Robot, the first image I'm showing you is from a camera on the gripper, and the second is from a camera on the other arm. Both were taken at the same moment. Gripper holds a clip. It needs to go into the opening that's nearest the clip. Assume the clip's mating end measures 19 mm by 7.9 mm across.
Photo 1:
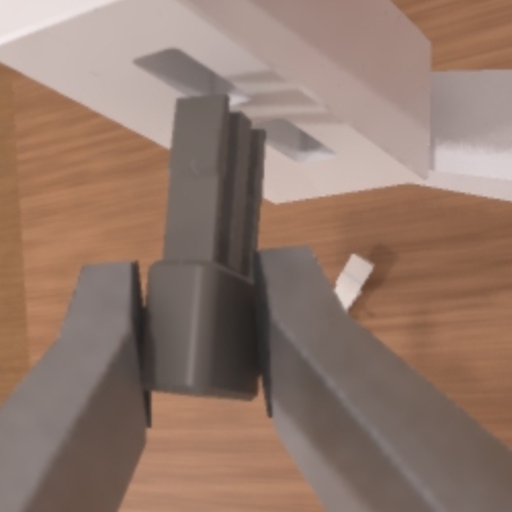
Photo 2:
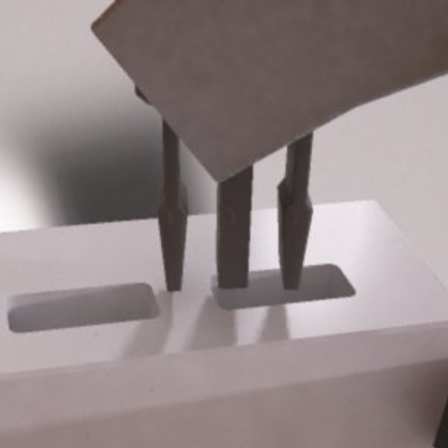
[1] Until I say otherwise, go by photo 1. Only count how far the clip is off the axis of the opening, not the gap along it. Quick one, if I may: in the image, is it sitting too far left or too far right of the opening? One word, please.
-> right
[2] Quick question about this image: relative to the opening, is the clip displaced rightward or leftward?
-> It's displaced rightward.
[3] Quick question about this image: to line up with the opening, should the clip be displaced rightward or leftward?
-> It should be displaced leftward.
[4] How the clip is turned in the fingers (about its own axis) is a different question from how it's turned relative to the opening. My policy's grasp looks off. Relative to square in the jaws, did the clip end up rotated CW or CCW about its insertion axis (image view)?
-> CCW
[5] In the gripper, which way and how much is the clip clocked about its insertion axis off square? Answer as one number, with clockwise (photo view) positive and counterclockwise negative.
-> -23.4°
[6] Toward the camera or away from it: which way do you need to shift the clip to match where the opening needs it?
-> Toward
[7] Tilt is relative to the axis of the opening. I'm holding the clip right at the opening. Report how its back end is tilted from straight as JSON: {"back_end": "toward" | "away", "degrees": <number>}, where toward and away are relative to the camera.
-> {"back_end": "away", "degrees": 3.7}
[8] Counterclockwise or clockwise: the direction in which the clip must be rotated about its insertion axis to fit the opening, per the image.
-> counterclockwise
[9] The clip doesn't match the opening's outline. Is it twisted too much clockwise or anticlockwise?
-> clockwise
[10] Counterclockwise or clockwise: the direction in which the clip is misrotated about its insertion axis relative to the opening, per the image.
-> clockwise
